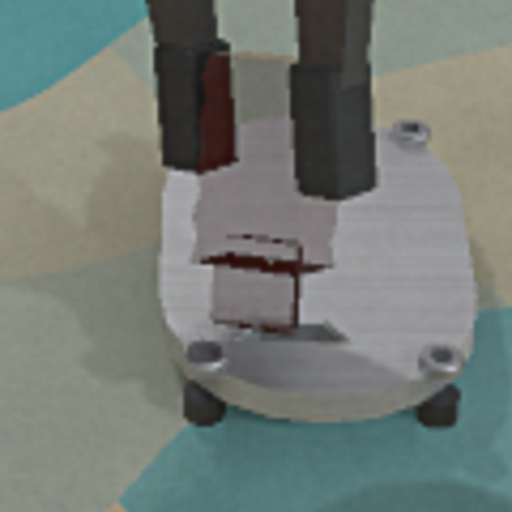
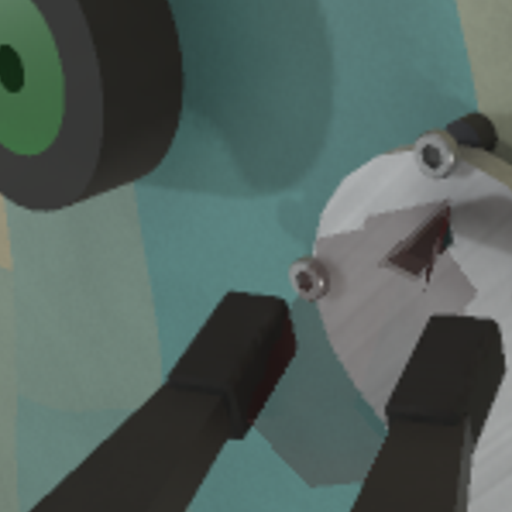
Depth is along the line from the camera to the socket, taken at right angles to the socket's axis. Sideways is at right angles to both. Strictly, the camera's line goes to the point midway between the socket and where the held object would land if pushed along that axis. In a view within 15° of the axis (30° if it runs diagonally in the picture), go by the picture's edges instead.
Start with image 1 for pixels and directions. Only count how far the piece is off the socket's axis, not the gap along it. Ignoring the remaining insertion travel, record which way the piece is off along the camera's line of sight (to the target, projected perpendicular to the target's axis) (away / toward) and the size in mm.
Toward, 3 mm
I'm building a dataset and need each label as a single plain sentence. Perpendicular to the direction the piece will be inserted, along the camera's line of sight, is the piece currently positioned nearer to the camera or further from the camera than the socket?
It is positioned nearer to the camera.
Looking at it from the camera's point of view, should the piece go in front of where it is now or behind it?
behind
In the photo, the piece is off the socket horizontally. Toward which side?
The left side
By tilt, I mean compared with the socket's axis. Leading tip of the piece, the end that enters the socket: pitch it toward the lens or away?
Away
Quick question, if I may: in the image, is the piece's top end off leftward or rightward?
It is off 3° rightward.
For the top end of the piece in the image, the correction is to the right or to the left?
left
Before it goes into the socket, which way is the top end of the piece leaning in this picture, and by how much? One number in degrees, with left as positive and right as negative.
-3°
